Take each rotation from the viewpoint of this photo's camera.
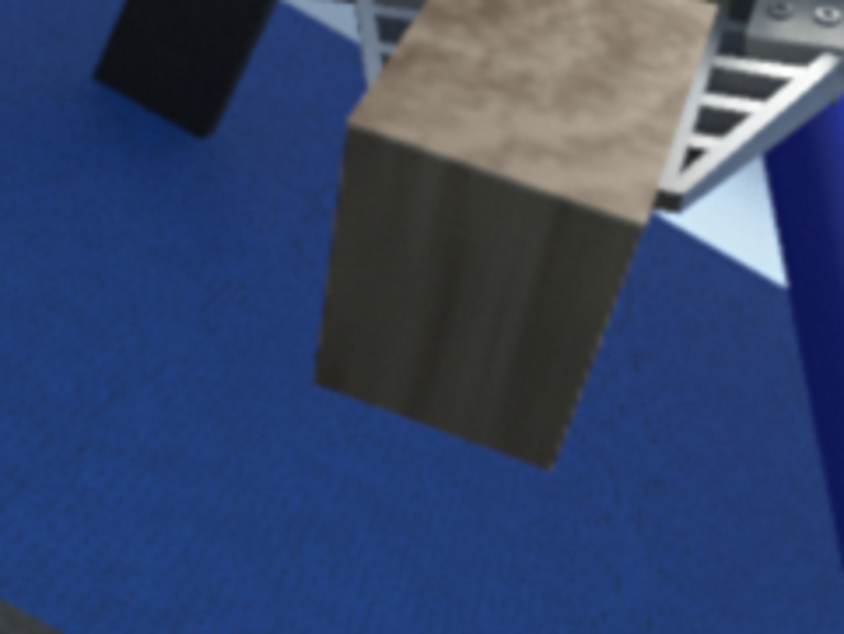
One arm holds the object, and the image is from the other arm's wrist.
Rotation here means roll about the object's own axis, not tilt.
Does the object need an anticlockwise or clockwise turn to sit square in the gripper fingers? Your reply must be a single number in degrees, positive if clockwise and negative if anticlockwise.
-11
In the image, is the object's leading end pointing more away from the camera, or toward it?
Toward
